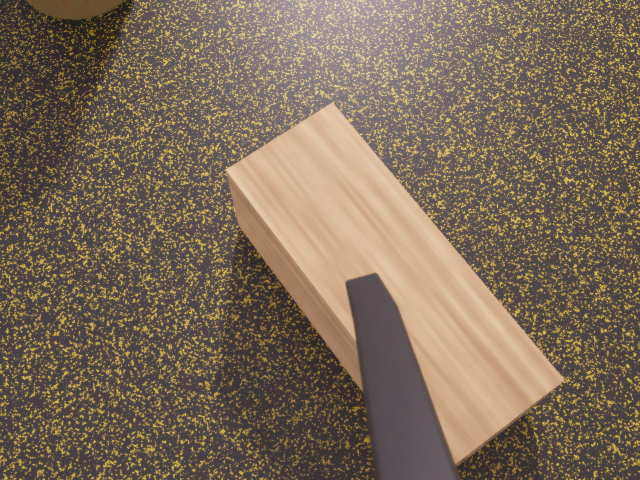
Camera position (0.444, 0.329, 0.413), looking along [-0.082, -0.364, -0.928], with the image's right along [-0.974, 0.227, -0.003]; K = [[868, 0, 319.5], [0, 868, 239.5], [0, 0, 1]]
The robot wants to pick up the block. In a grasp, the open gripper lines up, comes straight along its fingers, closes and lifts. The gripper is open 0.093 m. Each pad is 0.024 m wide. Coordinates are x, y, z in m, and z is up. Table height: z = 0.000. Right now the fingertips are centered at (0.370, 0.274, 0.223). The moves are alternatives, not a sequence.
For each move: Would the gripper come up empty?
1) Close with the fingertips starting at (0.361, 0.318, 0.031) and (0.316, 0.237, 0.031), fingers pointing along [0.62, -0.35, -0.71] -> Yes.
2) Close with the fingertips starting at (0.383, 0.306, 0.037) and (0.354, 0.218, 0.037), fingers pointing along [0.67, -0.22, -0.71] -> Yes.
